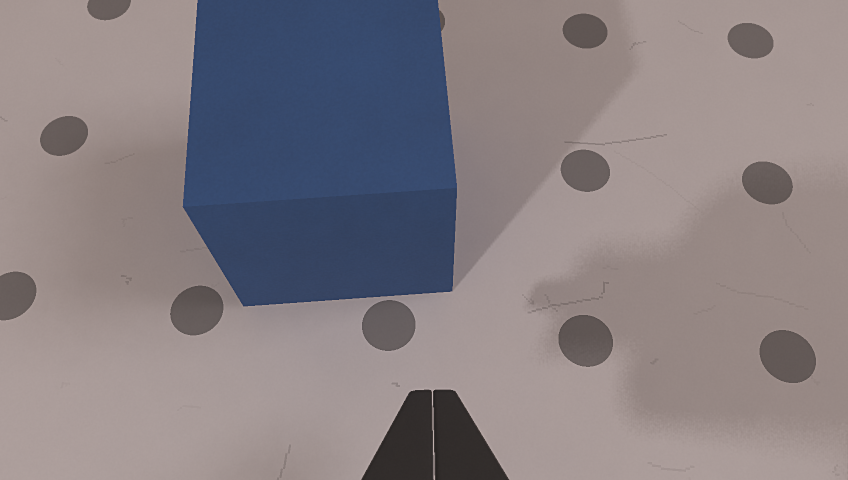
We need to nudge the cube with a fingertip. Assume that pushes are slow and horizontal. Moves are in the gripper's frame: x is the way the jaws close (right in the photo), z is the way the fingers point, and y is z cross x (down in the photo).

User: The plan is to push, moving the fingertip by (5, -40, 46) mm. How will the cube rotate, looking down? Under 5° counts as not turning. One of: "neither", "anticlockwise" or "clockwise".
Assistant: anticlockwise
